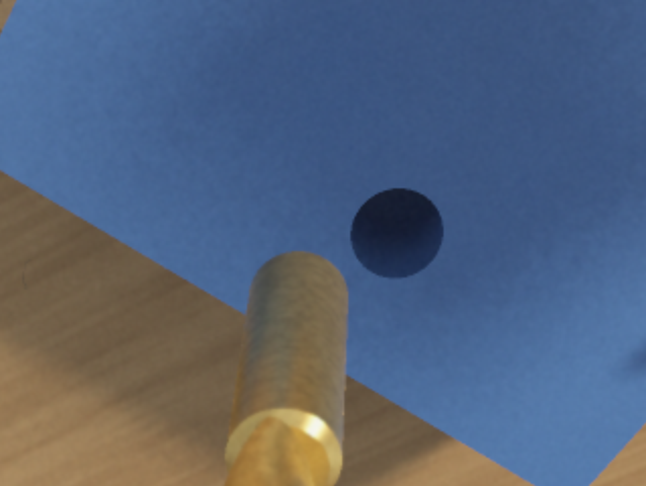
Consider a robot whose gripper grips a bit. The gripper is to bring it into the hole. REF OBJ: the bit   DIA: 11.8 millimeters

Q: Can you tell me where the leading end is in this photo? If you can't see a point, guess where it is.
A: (299, 294)

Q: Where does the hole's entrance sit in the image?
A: (396, 234)

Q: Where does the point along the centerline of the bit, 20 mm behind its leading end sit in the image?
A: (291, 378)

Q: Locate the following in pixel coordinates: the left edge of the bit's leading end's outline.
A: (259, 297)

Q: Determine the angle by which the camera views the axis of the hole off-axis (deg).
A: 23

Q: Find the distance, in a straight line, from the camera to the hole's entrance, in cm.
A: 22.2 cm

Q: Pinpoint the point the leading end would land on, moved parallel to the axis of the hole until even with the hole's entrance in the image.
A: (298, 176)

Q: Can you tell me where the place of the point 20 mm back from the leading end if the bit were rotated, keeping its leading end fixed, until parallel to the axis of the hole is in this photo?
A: (299, 372)

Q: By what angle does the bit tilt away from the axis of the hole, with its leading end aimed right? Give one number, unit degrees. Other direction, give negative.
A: 3

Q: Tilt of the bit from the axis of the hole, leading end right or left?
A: right

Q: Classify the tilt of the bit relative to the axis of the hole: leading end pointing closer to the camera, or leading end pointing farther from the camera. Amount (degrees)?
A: 2° closer

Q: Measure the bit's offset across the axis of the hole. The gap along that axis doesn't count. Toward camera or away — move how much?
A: 9.6 mm away from the camera.

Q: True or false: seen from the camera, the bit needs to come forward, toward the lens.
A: False

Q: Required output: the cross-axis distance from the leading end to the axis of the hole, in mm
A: 16.4
